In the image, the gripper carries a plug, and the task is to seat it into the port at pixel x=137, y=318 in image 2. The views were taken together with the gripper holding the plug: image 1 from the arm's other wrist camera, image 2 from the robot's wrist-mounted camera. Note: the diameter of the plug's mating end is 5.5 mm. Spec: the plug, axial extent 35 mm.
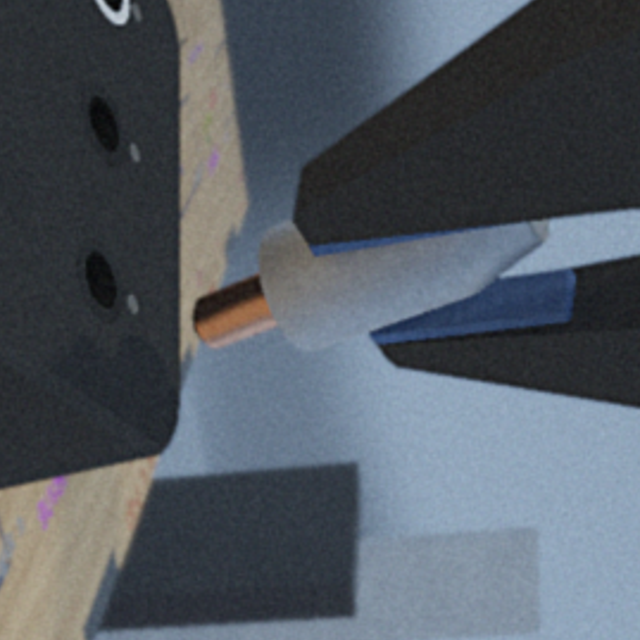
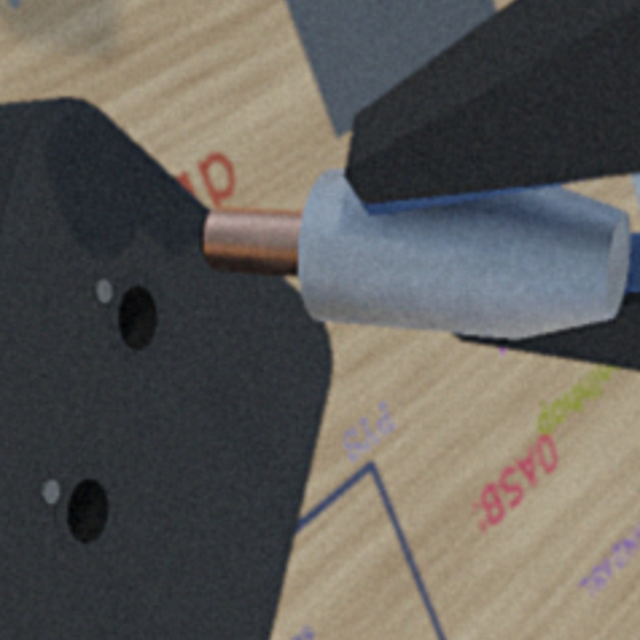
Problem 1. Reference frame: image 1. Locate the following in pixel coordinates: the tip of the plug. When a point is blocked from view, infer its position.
(203, 325)

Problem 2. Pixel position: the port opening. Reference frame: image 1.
(100, 280)

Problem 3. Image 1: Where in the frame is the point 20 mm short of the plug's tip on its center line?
(376, 257)

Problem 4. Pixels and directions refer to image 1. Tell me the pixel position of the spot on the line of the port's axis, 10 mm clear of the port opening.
(185, 254)

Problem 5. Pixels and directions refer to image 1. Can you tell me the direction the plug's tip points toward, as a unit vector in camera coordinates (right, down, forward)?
[-0.79, 0.17, 0.59]

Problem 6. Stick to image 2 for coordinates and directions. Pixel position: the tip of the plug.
(210, 238)

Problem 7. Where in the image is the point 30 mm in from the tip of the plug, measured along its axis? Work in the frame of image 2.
(554, 261)

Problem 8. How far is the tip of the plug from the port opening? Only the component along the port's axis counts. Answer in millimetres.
10 mm

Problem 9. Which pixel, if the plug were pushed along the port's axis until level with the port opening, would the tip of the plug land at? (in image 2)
(123, 240)

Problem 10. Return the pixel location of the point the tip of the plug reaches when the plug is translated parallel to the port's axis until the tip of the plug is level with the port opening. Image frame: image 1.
(123, 346)

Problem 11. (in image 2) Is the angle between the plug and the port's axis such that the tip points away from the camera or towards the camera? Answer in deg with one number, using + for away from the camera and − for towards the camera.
-8

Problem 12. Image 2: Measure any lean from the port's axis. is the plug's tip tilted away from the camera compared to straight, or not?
no

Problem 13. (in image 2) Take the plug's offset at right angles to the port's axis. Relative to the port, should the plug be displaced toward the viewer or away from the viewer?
Away from the viewer

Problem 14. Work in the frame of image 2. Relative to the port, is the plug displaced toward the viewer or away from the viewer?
Toward the viewer

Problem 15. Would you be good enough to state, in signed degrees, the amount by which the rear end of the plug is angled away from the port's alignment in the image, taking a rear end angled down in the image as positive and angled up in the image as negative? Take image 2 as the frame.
+4°
